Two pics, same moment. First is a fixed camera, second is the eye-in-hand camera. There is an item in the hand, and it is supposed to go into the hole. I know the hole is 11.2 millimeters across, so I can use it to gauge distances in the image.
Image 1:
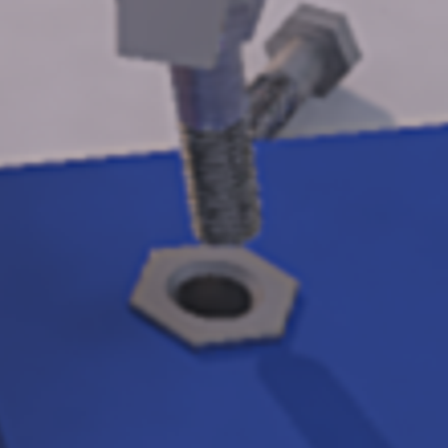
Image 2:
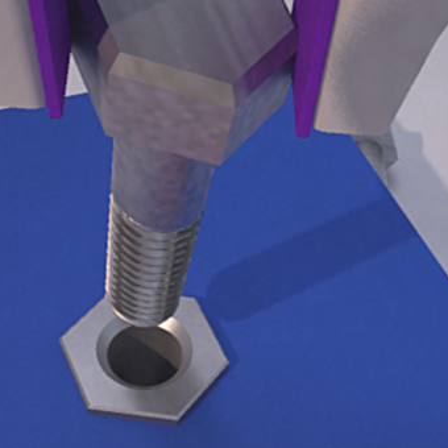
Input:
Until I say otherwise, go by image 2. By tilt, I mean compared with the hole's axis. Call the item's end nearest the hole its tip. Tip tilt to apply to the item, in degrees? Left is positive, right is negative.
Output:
-6°
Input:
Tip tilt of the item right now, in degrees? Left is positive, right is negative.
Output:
+6°
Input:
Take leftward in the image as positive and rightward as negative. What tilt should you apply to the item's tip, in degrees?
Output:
-6°
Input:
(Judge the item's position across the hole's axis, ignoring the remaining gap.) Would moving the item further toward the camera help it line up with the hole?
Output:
Yes
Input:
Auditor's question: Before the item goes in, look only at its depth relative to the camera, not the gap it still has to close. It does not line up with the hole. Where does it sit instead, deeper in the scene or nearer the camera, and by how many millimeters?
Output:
Deeper in the scene, 1 mm
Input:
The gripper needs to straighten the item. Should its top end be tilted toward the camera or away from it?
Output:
away
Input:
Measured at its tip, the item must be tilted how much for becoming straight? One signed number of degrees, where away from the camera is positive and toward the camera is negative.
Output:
-10°
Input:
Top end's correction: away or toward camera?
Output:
away
